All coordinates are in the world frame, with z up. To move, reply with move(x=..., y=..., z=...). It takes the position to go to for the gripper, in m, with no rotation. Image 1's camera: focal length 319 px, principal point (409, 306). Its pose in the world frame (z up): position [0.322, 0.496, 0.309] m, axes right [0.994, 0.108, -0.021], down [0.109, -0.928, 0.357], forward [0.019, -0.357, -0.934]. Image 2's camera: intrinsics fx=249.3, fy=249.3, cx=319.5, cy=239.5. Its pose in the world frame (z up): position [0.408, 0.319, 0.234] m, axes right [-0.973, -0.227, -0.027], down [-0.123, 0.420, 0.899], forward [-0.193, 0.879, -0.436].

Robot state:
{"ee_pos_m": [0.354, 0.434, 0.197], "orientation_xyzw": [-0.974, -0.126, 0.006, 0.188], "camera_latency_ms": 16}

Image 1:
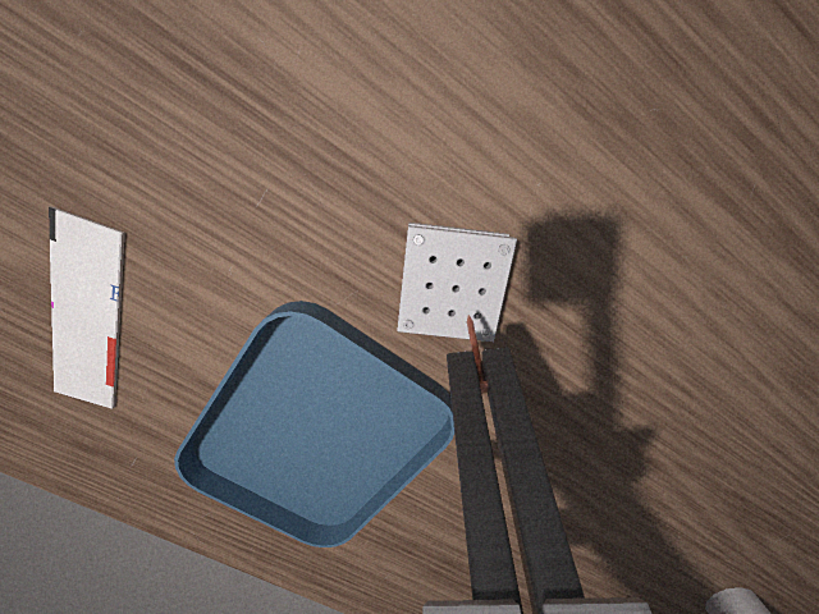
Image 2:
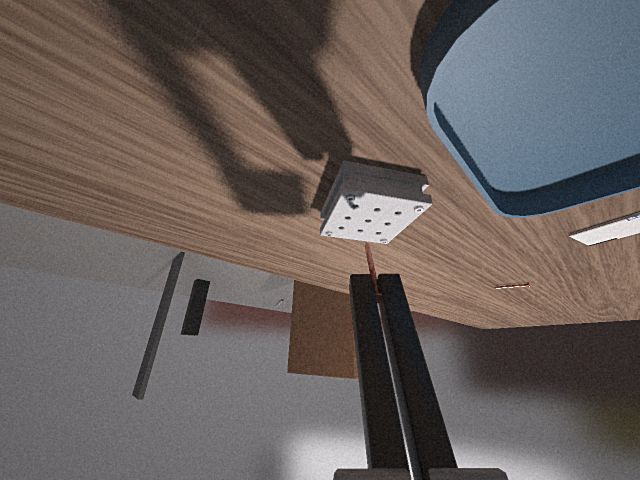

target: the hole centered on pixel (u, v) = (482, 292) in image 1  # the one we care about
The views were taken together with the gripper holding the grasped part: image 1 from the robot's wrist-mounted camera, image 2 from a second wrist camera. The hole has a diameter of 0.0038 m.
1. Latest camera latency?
16 ms
